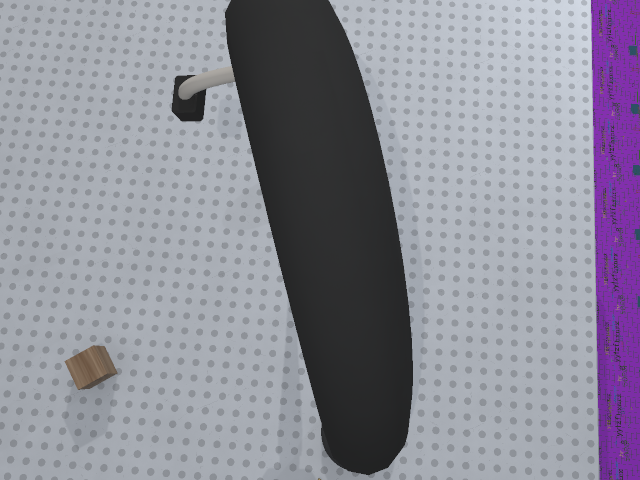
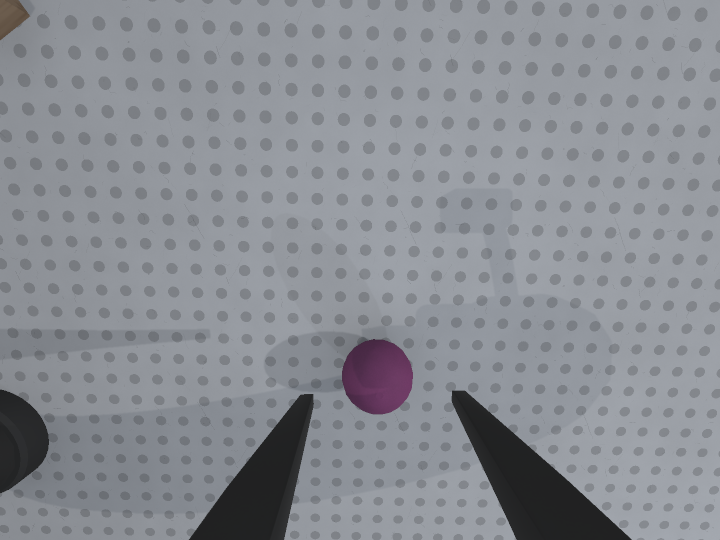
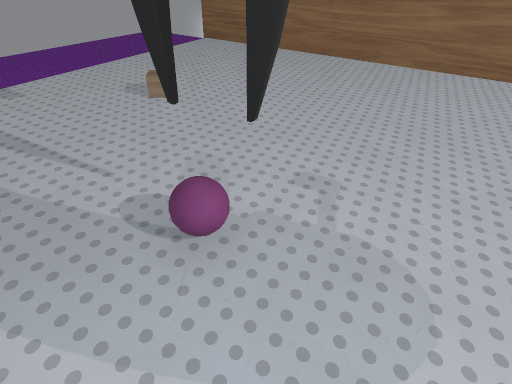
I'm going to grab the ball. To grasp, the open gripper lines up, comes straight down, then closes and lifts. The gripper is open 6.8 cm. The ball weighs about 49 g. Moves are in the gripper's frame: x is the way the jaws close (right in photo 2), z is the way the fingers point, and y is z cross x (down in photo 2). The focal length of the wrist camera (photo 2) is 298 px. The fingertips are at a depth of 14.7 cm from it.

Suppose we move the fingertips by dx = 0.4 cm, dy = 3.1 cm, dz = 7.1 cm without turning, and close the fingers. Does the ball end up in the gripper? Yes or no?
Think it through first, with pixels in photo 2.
Open fingertips: [334, 381] and [426, 379]
Their height above the table: 3.3 cm
Way in: clear.
The fingers overlap it by 2.0 cm from their tips.
Width at the pads: 5.1 cm
Once gripped, the pads press on it about 10° from head-on.
Weight: about 49 g
Center of mass: [377, 375], 0.0 cm horizontally from the middle of where it's gripped
The pads can hold that.
Answer: Yes

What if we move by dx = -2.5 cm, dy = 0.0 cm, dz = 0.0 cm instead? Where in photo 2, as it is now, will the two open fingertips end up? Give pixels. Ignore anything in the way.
[263, 400] and [401, 397]

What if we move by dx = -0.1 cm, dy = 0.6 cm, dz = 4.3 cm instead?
[322, 368] and [429, 366]

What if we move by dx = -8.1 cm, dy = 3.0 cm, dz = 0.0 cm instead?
[158, 457] and [291, 454]

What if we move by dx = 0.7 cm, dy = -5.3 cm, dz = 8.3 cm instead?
[336, 266] and [428, 264]
